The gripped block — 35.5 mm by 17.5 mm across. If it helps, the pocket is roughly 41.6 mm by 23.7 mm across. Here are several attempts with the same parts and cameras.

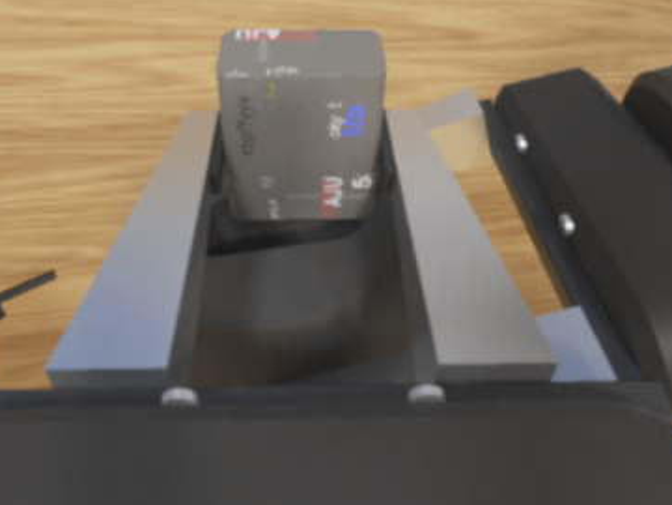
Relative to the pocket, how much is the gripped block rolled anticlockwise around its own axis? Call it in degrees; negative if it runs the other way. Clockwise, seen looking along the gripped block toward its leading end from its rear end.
0

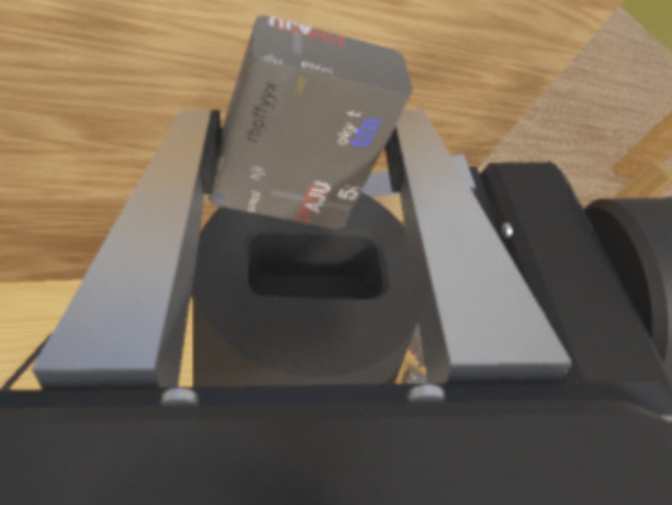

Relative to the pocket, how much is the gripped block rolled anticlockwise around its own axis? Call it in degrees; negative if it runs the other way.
-2

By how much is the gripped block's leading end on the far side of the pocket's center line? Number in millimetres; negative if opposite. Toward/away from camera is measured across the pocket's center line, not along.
-12.4

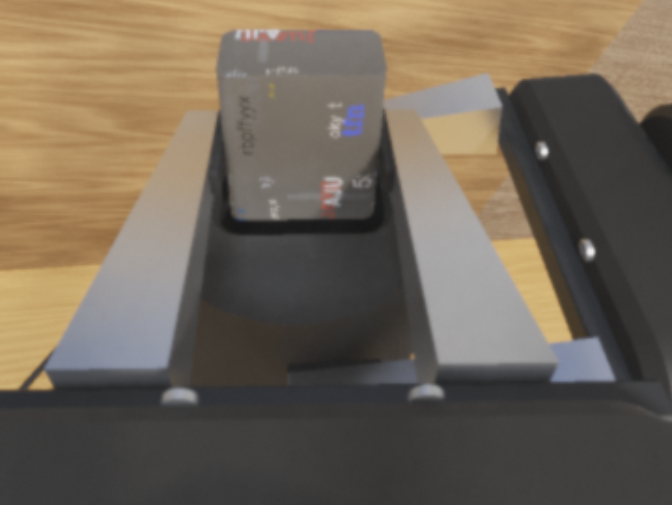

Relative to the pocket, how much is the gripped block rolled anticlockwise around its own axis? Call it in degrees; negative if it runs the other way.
0

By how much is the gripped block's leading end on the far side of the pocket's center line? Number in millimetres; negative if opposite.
0.0

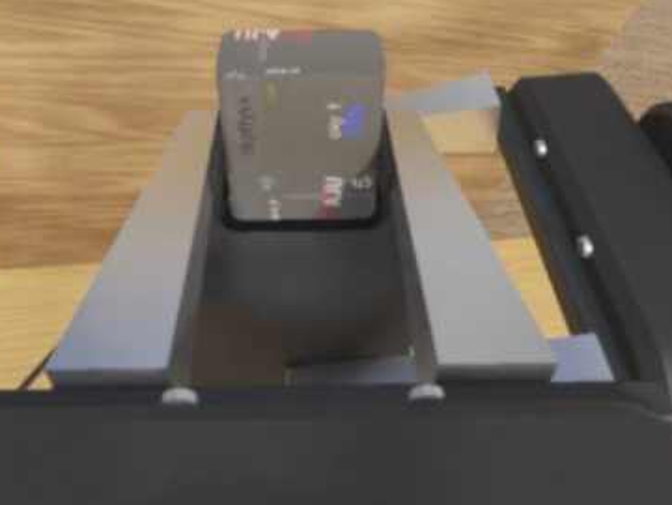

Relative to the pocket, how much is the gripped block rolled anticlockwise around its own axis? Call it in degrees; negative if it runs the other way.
0

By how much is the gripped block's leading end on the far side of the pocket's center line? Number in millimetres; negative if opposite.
-1.0

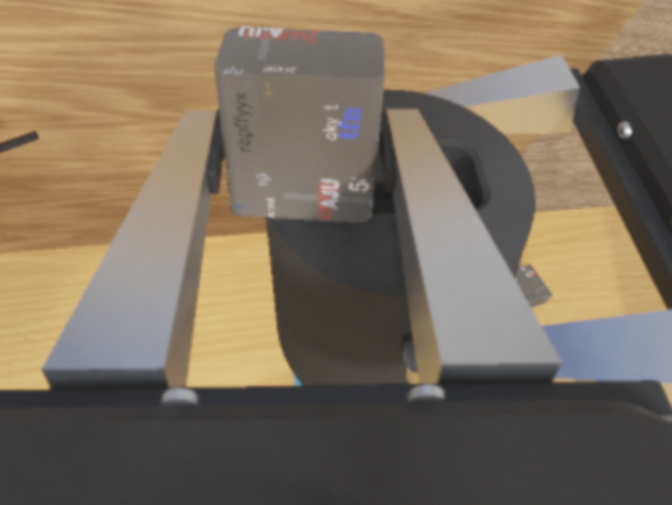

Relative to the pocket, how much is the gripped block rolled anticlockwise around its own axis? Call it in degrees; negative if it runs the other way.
-5

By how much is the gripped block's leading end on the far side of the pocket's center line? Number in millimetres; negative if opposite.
-11.1

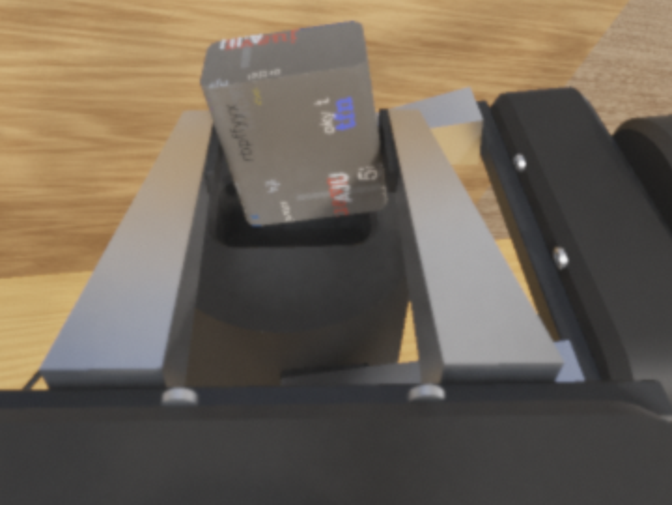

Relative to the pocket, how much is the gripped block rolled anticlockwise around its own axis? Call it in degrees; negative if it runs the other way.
-1

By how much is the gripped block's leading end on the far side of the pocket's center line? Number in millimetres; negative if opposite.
-4.0

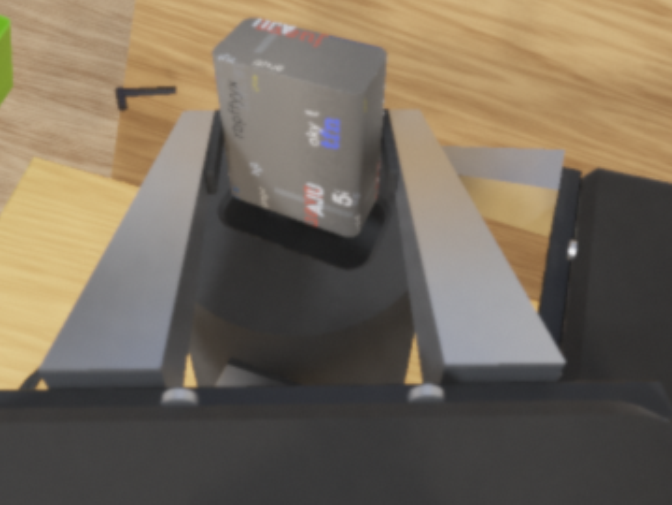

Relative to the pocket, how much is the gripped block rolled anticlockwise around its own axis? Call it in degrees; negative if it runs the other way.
-1

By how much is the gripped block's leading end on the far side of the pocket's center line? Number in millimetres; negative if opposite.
-2.1
